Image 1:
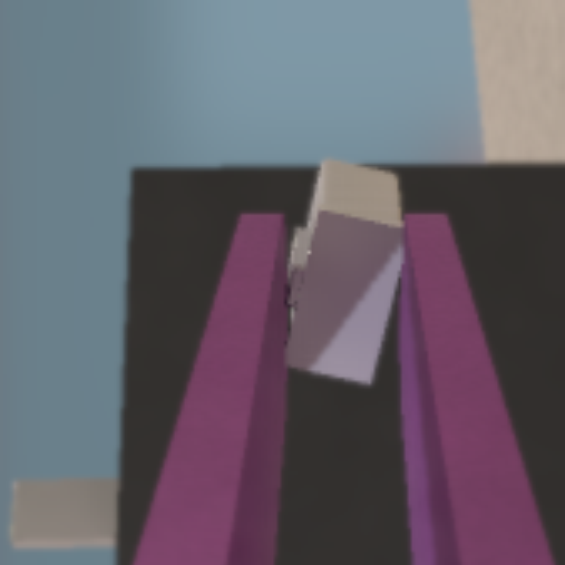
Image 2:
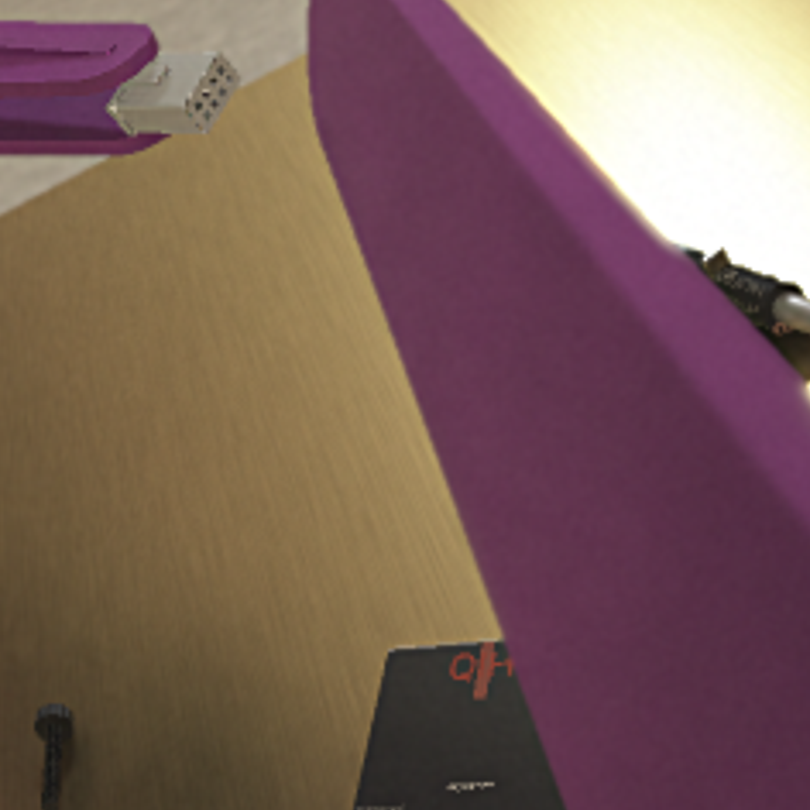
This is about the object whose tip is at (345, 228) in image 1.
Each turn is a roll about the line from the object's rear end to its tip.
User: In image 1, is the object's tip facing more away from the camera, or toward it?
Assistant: away
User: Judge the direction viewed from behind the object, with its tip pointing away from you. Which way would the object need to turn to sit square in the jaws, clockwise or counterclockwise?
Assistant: counterclockwise
